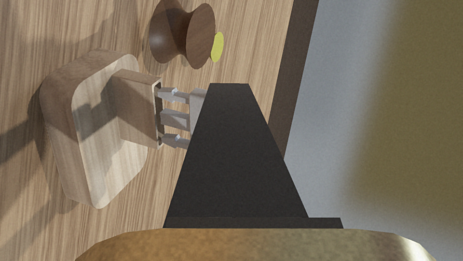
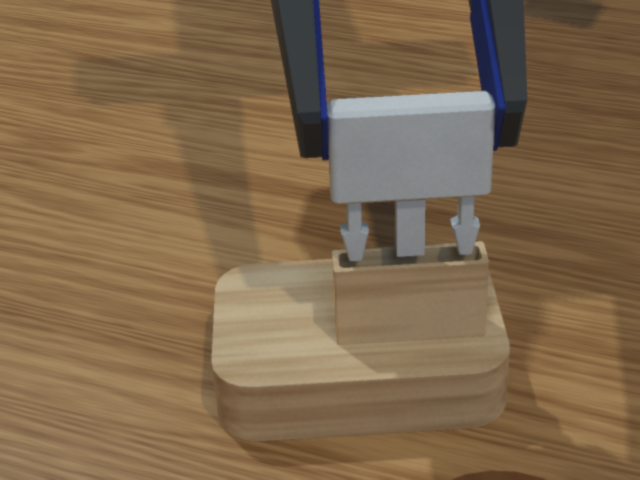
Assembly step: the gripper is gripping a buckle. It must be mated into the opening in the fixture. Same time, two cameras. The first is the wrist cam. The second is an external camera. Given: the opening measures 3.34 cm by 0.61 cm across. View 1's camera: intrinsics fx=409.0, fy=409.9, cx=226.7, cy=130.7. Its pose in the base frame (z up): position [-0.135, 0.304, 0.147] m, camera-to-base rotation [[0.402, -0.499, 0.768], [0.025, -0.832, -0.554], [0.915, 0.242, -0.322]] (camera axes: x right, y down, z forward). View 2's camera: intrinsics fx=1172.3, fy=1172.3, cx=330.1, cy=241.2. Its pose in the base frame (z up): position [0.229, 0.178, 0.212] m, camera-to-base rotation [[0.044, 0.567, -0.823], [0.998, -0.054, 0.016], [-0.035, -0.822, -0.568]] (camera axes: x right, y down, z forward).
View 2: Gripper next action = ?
It's lined up and straight, so guide it straight in.
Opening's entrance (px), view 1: (159, 115)
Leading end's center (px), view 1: (162, 115)
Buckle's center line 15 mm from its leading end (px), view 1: (190, 123)
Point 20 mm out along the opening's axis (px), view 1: (197, 125)
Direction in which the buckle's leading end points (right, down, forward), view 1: [-0.92, -0.24, 0.32]
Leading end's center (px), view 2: (409, 251)
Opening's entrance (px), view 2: (409, 256)
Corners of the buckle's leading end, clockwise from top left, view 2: (347, 249), (469, 242), (472, 254), (348, 261)
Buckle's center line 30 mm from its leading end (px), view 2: (410, 139)
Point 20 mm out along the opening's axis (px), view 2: (410, 184)
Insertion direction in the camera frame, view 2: [0.04, 0.82, 0.57]
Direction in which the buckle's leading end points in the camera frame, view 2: [0.04, 0.82, 0.57]
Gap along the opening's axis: 1.4 mm
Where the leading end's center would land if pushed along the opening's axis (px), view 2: (409, 256)
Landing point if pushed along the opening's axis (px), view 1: (159, 115)
